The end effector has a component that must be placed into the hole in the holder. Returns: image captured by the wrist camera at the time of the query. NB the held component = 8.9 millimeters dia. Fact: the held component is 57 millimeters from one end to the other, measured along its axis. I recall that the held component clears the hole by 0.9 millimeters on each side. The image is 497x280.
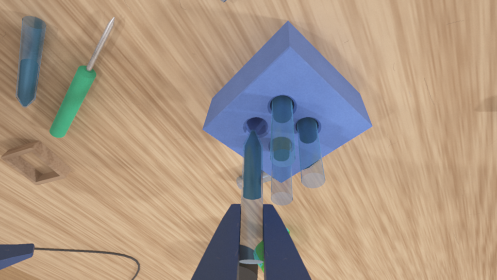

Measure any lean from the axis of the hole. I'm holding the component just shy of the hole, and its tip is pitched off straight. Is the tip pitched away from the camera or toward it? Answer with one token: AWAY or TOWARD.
TOWARD
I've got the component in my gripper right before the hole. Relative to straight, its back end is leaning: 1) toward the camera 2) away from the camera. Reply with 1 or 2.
2
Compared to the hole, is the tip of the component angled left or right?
Left.
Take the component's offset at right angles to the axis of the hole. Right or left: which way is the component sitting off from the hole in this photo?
left
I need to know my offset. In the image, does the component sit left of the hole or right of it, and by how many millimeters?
Left of it, 1.5 mm
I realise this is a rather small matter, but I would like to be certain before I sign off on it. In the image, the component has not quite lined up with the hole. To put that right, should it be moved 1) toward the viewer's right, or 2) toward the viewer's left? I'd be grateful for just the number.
1
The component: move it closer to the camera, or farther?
Closer
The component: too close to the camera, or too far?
Too far
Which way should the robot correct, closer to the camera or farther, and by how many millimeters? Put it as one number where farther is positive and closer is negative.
-1.6 mm
